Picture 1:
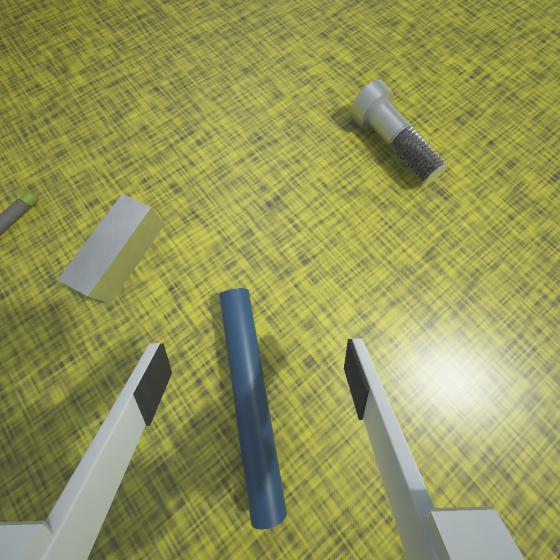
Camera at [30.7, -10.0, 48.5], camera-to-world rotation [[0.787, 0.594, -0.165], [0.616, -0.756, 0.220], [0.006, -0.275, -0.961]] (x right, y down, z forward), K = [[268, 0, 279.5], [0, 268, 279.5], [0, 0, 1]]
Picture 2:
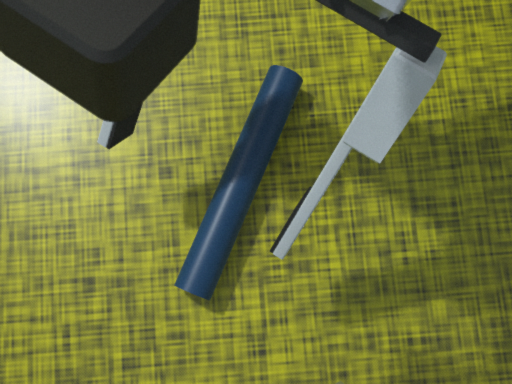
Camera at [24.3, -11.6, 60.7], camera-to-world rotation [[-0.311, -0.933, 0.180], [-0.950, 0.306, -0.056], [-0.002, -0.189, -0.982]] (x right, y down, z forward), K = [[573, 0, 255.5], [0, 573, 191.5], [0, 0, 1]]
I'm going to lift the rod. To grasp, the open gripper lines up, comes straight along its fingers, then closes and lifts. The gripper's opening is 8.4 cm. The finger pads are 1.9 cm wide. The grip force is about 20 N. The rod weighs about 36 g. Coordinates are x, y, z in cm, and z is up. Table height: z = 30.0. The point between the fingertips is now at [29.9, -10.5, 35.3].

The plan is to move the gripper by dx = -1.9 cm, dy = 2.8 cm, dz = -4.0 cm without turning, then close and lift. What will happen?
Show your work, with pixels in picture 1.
Open fingertips: [201, 303] and [330, 300]
Their height above the table: 1.3 cm
Way in: clear.
The fingers overlap it by 1.9 cm from their tips.
Width at the pads: 2.0 cm
Once gripped, the pads press on it head-on.
Weight: about 36 g
Center of mass: [249, 393]
The pads can hold that.
Answer: It's held firmly, and lifts cleanly.

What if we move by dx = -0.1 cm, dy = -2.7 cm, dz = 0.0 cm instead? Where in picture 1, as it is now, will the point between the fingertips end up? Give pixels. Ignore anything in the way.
[216, 403]

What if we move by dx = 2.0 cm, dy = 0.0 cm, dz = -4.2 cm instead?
[287, 376]
